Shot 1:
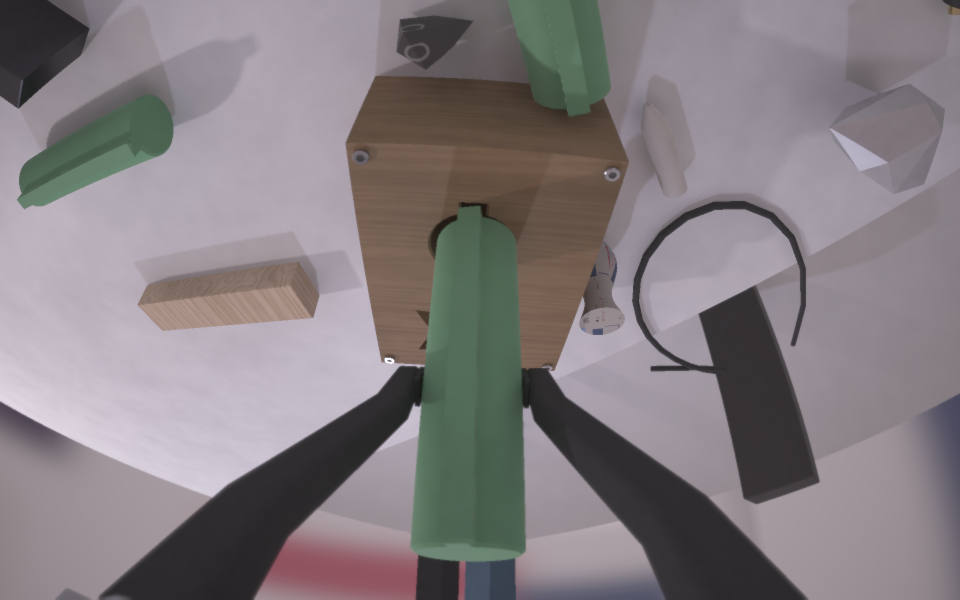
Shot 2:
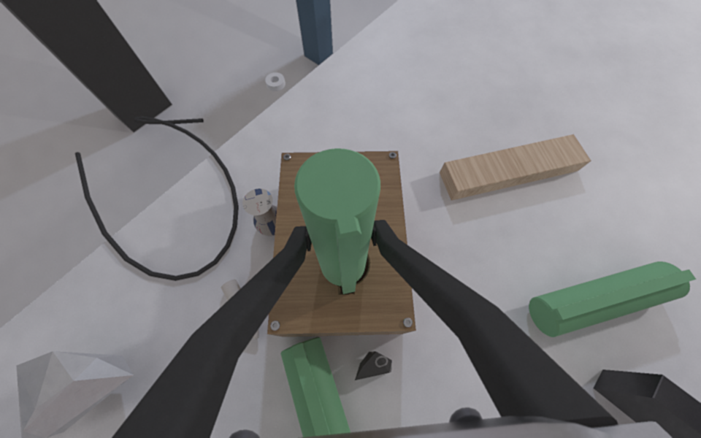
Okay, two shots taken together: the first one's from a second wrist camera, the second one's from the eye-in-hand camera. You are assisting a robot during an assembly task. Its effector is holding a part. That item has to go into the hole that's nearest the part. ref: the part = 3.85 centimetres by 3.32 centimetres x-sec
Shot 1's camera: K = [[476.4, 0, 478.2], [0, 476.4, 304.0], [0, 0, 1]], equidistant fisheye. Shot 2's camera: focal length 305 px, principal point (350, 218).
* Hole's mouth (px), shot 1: (470, 245)
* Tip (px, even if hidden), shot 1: (476, 244)
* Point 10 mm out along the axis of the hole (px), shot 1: (470, 262)
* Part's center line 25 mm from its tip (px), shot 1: (475, 290)
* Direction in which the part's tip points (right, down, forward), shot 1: [0.02, -0.79, 0.62]
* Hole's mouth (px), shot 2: (346, 262)
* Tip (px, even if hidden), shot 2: (343, 264)
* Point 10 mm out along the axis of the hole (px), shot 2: (346, 259)
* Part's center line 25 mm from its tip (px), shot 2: (342, 254)
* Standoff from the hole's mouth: 0.2 mm
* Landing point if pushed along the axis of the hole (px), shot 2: (343, 264)
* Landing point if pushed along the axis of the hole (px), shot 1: (476, 244)
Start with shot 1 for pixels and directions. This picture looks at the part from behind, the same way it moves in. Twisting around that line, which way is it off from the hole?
Counterclockwise.
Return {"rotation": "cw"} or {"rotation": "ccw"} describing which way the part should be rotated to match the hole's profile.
{"rotation": "cw"}
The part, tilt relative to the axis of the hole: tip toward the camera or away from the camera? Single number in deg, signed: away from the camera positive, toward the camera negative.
0
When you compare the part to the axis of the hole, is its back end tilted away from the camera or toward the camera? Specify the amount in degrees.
0 degrees
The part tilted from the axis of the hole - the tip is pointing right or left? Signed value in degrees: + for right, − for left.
0
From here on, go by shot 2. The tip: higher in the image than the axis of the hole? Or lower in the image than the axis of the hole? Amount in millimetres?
1.0 mm lower
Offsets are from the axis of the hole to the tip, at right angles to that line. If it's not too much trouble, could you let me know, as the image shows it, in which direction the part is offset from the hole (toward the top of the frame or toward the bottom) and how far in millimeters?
Toward the bottom of the frame, 1.0 mm
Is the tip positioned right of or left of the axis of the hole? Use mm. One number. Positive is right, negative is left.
-2.4
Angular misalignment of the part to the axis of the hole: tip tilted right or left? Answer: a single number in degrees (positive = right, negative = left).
0
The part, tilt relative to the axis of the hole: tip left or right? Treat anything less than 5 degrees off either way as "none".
none
